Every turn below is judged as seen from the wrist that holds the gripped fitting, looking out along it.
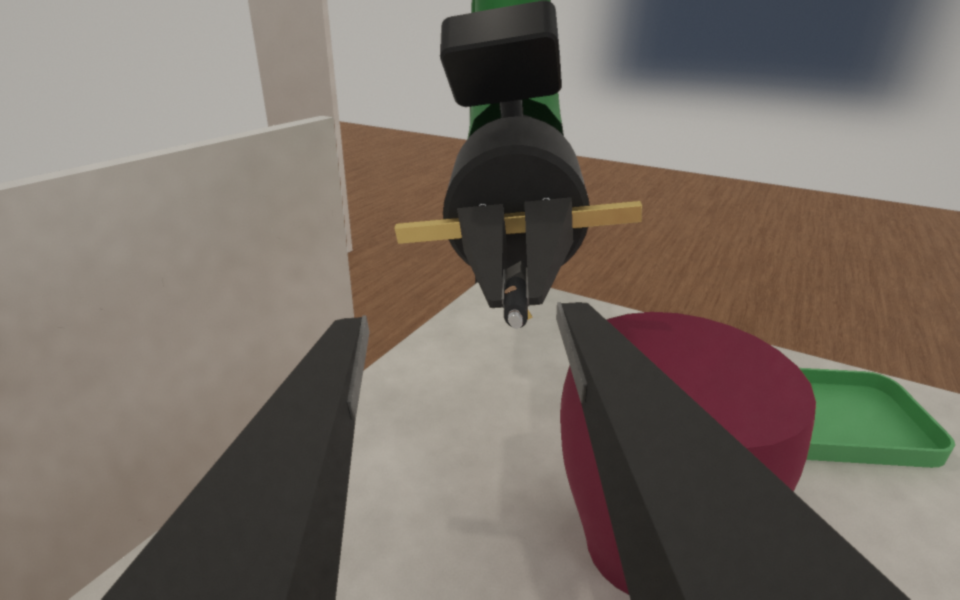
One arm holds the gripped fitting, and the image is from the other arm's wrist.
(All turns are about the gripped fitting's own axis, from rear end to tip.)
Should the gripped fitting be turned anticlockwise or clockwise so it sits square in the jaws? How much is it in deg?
Anticlockwise, 25°
